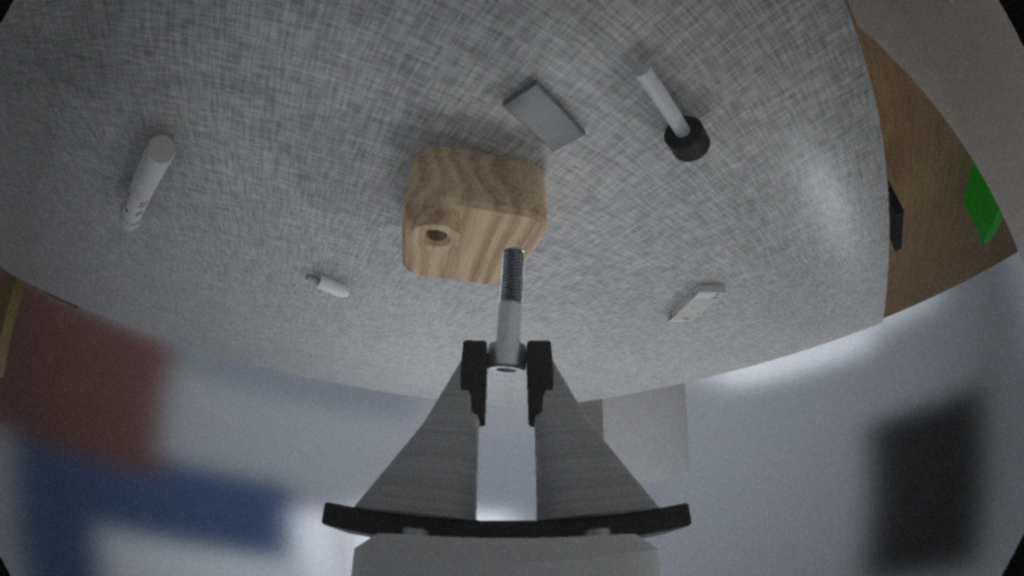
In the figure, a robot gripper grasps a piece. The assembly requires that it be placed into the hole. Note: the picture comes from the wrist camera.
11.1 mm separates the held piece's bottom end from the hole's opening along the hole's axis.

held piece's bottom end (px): (514, 252)
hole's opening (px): (435, 238)
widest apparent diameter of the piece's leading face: 21 px
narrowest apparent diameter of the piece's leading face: 11 px
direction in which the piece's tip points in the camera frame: [0.07, -0.91, 0.41]
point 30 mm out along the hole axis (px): (426, 307)
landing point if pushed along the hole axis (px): (514, 226)
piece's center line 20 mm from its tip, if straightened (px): (513, 303)
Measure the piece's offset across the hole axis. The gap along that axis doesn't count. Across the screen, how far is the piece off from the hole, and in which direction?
30 mm to the right
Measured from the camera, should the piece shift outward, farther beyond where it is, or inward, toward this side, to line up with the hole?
Outward
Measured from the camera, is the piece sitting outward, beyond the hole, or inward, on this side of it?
Inward
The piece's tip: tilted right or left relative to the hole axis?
right
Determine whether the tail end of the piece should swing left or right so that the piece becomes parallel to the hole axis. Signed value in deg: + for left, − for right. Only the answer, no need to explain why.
-2
